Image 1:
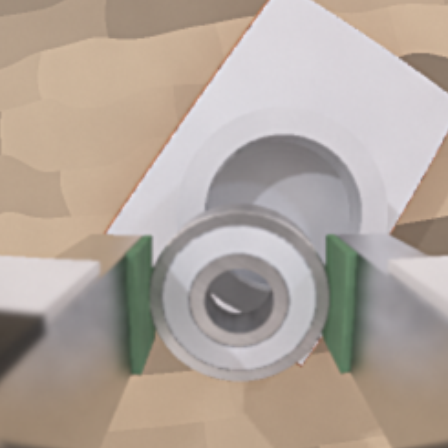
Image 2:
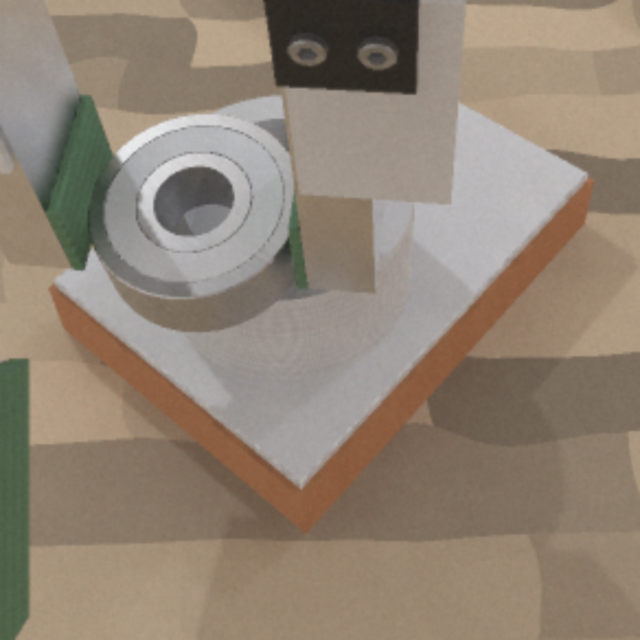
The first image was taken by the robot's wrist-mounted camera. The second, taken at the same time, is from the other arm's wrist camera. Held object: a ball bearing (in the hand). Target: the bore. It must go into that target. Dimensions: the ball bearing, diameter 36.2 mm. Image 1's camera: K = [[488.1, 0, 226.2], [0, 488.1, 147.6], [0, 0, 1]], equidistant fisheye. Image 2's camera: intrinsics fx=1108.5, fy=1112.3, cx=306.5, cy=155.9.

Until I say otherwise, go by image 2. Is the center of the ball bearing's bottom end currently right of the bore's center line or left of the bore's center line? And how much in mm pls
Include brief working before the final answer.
Leading end at (207,237), bore at (280,189)
Gap along the axis ≈ 4.2 mm
Pushed straight in, it lands at (210,252)
Its miss has a component of 78.5 px left
Scale that way ≈ 5.48 px/mm
Offset = 78.5 / 5.48 = 14.3 mm
Final answer: 14.3 mm left
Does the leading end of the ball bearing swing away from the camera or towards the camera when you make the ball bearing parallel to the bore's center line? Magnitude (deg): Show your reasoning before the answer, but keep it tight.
Leading end at (207,237)
10 mm back along its center line: (196,208)
If it were straight, that would be at (200,201)
The difference has a component of 5.7 px towards the camera
At about 4.53 px/mm, that's 5.7 / 4.53 = 1.3 mm
Its tail end leans asin(1.3 / 10) = 7° that way, so its leading end points away from the camera
Final answer: 7° towards
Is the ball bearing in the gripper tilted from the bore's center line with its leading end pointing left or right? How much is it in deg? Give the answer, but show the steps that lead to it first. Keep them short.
Leading end at (207,237)
10 mm back along its center line: (196,208)
If it were straight, that would be at (200,201)
The difference has a component of 4.9 px left
At about 5.95 px/mm, that's 4.9 / 5.95 = 0.8 mm
Its tail end leans asin(0.8 / 10) = 5° that way, so its leading end points right
Final answer: 5° right
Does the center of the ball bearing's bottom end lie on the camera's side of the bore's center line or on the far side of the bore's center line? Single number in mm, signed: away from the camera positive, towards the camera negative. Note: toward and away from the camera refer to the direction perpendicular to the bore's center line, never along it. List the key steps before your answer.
Leading end at (207,237), bore at (280,189)
Gap along the axis ≈ 4.2 mm
Pushed straight in, it lands at (210,252)
Its miss has a component of 51.8 px towards the camera
Scale that way ≈ 4.26 px/mm
Offset = 51.8 / 4.26 = 12.2 mm
Final answer: -12.2
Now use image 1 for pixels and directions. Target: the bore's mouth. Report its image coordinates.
(284,213)
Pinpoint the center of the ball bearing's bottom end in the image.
(240,284)
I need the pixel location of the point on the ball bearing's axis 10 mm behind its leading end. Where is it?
(239,298)
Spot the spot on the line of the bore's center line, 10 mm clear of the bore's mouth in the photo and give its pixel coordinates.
(290,213)
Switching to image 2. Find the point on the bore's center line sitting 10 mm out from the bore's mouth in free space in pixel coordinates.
(276,153)
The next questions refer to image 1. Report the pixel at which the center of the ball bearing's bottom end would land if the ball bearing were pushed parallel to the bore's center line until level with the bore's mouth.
(239,281)
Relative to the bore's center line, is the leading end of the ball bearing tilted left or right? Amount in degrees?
3° right
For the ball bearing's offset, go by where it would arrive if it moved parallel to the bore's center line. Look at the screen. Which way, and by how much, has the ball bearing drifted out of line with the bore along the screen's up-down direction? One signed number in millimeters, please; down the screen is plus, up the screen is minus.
+15.6 mm
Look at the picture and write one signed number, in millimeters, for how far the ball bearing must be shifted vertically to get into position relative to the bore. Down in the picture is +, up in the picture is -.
-15.6 mm
